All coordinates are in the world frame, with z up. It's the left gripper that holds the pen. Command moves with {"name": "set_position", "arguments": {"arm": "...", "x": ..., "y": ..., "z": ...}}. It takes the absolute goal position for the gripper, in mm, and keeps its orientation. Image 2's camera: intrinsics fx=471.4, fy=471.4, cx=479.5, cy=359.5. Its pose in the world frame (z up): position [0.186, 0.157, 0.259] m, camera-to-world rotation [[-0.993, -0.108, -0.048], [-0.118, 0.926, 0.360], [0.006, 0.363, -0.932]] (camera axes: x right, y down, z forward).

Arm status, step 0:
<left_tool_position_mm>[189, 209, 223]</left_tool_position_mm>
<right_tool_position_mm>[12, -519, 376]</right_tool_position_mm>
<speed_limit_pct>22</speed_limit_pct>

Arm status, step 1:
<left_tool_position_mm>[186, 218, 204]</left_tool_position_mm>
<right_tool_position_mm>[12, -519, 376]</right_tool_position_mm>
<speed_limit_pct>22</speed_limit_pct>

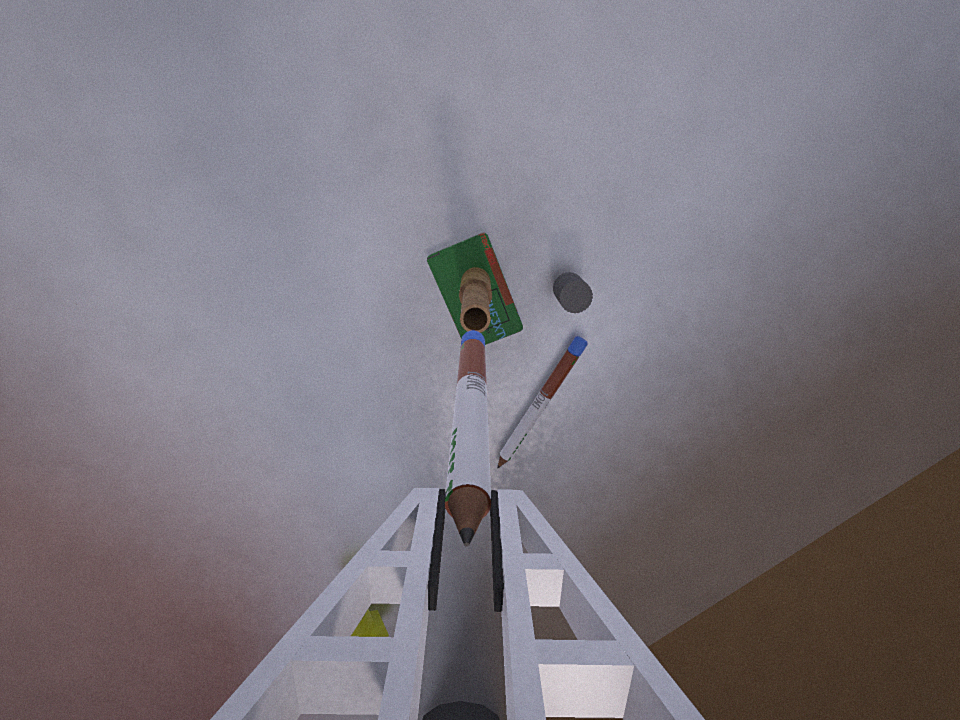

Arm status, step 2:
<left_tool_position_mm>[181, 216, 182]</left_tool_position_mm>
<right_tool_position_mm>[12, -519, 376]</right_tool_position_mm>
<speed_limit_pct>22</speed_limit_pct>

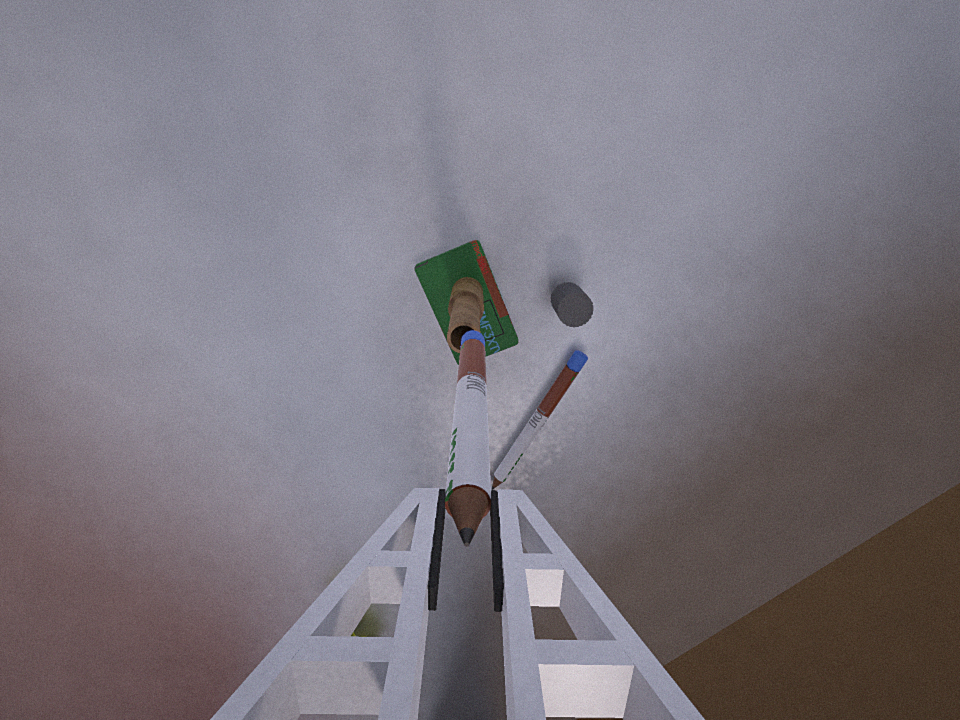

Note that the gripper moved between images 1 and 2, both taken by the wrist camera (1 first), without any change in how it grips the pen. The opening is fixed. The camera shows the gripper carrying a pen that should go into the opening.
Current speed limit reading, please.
22%
